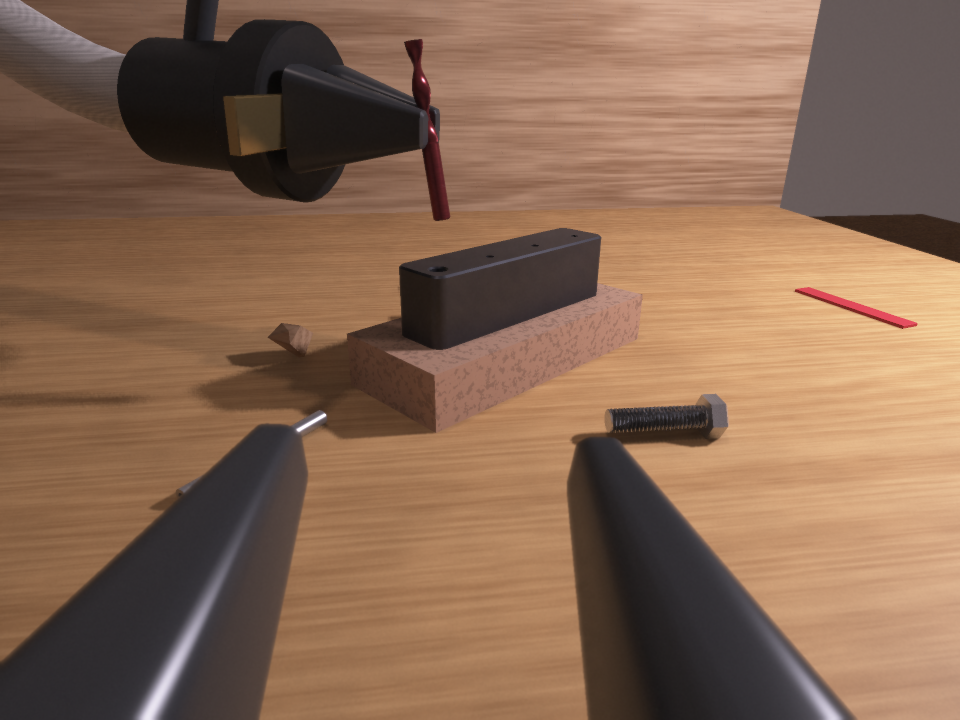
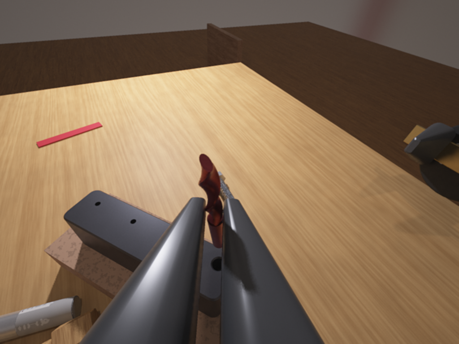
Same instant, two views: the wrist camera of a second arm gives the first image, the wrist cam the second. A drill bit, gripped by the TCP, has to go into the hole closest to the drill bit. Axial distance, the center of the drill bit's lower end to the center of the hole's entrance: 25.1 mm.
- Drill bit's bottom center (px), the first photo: [442, 219]
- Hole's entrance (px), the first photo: [438, 269]
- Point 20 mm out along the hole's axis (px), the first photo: [437, 229]
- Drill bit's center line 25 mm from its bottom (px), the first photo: [433, 167]
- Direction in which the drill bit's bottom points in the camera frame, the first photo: [0.15, 0.95, 0.28]
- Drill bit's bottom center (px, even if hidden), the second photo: [219, 241]
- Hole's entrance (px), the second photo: [218, 264]
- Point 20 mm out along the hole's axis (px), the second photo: [219, 250]
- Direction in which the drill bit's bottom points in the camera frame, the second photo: [0.02, 0.58, 0.82]
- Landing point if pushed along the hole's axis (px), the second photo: [218, 260]
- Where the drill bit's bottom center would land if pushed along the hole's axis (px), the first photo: [443, 269]

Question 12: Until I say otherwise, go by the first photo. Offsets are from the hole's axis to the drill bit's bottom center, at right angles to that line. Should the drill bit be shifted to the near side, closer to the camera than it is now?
No

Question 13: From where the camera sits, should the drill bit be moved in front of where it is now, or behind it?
behind

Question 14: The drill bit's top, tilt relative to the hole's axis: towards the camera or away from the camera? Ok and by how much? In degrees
8 degrees away

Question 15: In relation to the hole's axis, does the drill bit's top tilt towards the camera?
No

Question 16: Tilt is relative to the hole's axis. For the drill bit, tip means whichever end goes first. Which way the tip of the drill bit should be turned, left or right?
It should be turned to the left.

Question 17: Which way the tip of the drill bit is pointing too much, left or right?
It points too much to the right.

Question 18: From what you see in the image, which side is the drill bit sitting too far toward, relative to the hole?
The right
